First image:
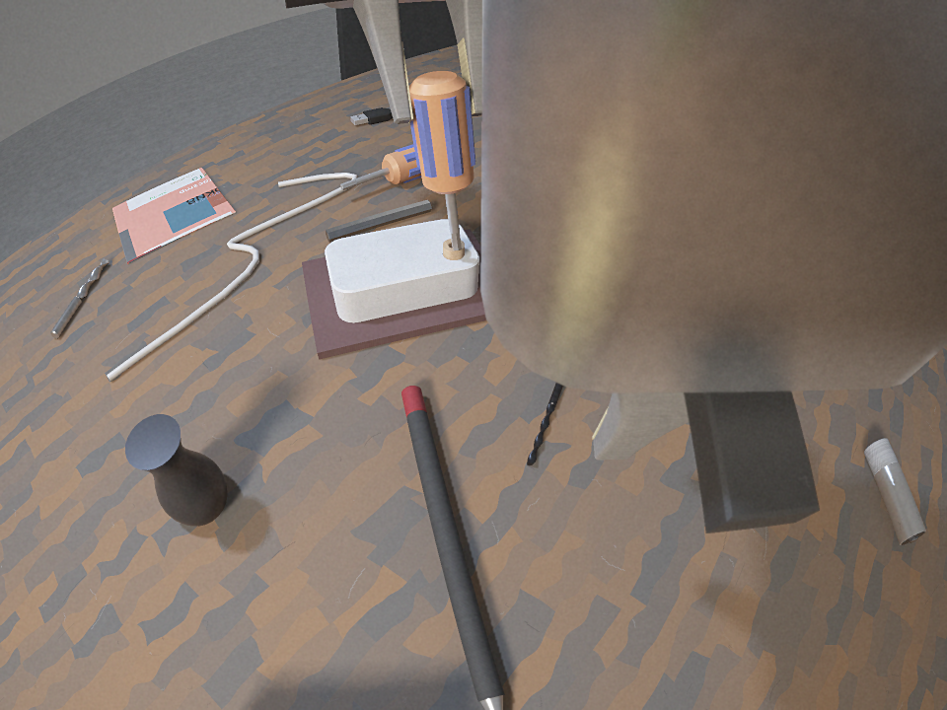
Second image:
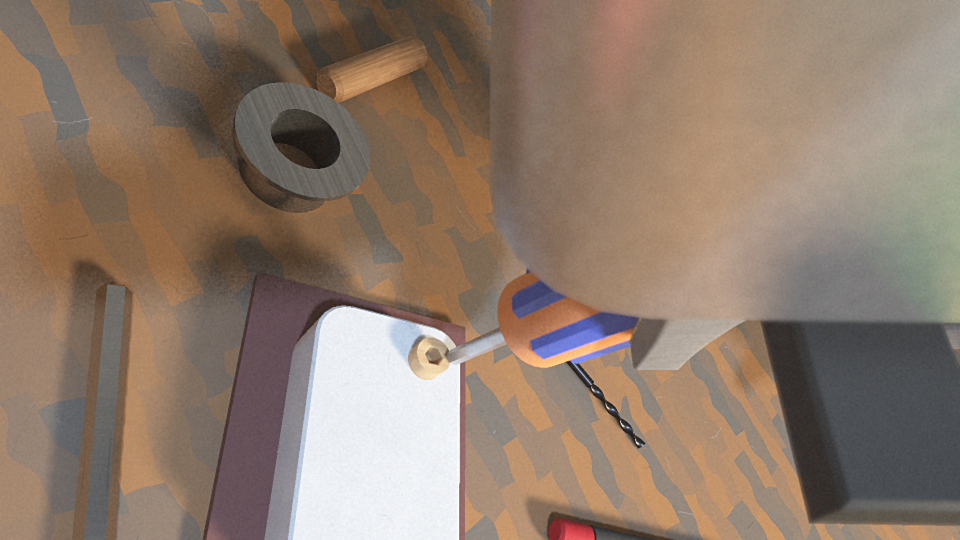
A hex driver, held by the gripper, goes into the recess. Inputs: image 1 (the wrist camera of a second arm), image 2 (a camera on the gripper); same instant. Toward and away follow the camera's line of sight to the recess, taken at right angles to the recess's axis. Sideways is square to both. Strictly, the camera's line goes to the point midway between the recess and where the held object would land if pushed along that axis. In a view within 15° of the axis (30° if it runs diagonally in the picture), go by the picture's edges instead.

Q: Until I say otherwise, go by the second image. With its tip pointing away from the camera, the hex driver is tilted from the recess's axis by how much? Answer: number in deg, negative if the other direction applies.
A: +4.5
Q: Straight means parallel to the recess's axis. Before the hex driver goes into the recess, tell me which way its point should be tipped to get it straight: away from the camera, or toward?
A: Toward
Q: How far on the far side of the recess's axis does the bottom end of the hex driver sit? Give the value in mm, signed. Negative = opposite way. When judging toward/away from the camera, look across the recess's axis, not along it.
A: +3.6
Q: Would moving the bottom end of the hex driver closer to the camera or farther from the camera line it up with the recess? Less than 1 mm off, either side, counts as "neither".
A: Closer
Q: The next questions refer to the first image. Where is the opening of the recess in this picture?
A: (453, 244)
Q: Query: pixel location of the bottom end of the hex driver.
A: (456, 248)
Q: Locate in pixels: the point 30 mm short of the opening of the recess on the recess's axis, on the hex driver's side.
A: (454, 188)
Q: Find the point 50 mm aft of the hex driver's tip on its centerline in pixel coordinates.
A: (444, 151)
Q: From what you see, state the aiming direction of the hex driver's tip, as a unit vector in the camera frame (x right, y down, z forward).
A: [0.07, 0.63, 0.77]
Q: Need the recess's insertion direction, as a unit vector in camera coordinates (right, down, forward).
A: [-0.04, 0.66, 0.75]
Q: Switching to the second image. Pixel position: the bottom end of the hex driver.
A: (452, 357)
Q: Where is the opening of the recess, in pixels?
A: (434, 355)
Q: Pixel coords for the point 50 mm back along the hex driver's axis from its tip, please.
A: (573, 304)
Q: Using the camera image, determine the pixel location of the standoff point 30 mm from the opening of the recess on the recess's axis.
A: (496, 311)
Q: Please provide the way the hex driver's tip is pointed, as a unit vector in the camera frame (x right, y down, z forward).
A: [-0.54, 0.33, 0.78]
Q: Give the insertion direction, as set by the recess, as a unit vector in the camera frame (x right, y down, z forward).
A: [-0.54, 0.44, 0.72]
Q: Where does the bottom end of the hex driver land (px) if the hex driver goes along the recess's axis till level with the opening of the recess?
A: (449, 359)
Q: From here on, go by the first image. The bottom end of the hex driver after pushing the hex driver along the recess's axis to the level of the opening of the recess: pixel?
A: (456, 250)
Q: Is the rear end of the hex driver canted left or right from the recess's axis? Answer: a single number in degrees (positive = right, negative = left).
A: -6.5
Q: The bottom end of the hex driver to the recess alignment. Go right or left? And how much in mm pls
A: Left, 1.5 mm
